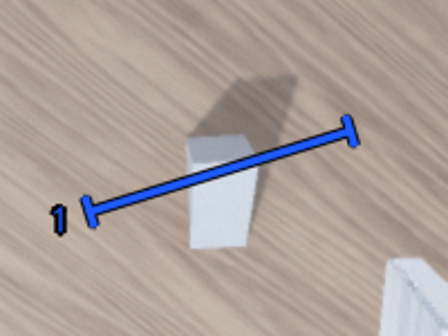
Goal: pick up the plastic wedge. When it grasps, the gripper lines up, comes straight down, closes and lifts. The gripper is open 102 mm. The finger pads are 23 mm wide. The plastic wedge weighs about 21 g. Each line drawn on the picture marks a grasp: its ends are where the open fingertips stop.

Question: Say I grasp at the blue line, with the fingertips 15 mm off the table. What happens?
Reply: It's held firmly, and lifts cleanly.
